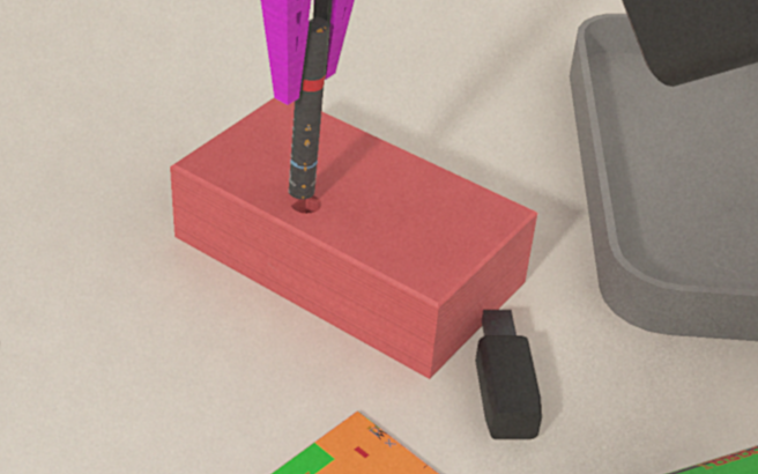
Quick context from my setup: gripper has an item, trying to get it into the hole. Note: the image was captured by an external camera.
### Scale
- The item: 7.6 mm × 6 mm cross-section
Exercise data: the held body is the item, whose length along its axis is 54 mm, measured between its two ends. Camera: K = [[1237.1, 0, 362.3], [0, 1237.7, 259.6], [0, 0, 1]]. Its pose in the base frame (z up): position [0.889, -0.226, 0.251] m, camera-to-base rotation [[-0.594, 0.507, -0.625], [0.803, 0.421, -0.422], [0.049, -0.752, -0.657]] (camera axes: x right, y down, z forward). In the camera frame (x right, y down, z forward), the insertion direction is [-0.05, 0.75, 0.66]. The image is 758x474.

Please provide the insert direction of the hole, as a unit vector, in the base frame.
[0.00, 0.00, -1.00]
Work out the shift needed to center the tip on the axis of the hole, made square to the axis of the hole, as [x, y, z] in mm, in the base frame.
[0.0, 1.8, 0.0]
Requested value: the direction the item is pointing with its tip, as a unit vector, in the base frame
[0.00, -0.06, -1.00]
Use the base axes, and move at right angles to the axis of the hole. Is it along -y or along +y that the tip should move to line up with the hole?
+y
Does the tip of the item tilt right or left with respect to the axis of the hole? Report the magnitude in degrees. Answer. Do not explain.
left, 2.5°
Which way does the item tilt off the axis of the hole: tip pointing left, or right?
left
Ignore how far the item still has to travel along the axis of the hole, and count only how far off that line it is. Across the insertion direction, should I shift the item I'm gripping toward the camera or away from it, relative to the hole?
I should shift it toward the camera.
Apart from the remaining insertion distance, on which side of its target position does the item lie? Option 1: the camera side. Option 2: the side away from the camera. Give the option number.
2
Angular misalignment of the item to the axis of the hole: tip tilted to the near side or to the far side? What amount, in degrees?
far side, 2.0°
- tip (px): (301, 190)
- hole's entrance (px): (306, 203)
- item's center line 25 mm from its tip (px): (307, 117)
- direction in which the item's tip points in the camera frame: [-0.09, 0.73, 0.68]
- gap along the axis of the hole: 3.7 mm
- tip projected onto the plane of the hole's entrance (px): (301, 201)
